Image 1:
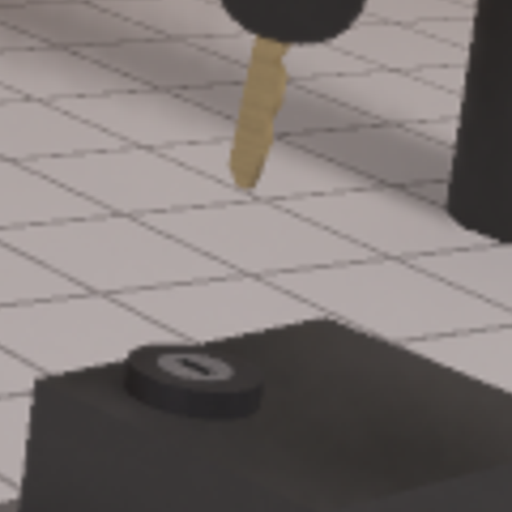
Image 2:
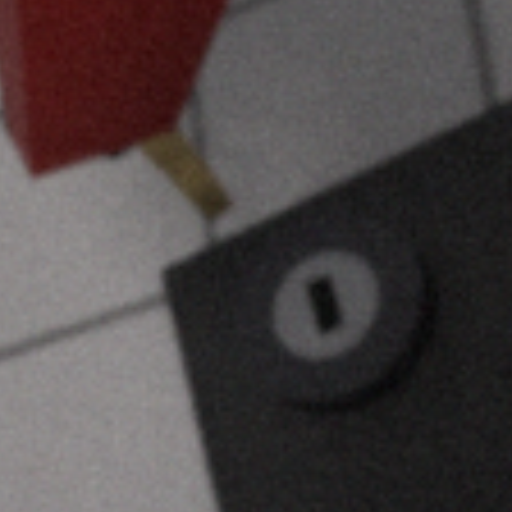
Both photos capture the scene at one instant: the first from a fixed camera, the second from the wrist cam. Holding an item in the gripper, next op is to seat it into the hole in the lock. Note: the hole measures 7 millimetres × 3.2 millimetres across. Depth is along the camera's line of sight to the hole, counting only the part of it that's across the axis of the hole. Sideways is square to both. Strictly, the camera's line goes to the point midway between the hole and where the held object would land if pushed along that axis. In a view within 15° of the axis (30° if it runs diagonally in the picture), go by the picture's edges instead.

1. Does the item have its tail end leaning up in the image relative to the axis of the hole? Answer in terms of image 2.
Yes

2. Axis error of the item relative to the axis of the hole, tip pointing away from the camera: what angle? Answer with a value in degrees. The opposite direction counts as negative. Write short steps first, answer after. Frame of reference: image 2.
If it were straight, the item would be seen about 37° from end-on
It's seen about 34° from end-on
Its tail end leans 37 - 34 = 3° toward the camera, so its tip points away from the camera
So: 3

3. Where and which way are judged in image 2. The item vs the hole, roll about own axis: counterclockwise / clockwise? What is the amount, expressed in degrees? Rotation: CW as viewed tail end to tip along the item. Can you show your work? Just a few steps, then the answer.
Across its tip, its midline runs from (206, 215) to (230, 199)
Matched to the hole, that would run from (206, 212) to (231, 201)
So it's rolled about 12° counterclockwise
So: 12 degrees counterclockwise

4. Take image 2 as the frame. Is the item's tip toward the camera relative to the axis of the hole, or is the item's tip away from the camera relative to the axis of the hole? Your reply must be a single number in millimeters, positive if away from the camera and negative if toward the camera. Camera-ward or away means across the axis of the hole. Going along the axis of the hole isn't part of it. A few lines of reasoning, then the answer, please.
Image 2: tip at (218, 207), hole at (324, 304)
Image 1: tip at (245, 187), hole at (195, 367)
Let g be the gap along the axis, d the offset away from image 2's camera, and s the offset downward in image 2
s ≈ -0.9 mm
In image 2 it looks 13.7 mm out along the axis: 0.53 g + 0.85 d = 13.7
In image 1 it looks 30.4 mm out along the axis: 0.94 g + 0.05 d - 0.32 s = 30.4
Solving: g = 32.2 mm, d = -4.0 mm
So: -4.0
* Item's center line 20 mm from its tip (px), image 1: (270, 71)
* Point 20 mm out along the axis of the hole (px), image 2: (243, 239)
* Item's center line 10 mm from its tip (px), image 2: (177, 160)
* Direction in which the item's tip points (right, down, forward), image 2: [0.49, 0.30, 0.82]
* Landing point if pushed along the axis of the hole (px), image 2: (354, 318)
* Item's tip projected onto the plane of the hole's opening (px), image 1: (220, 370)
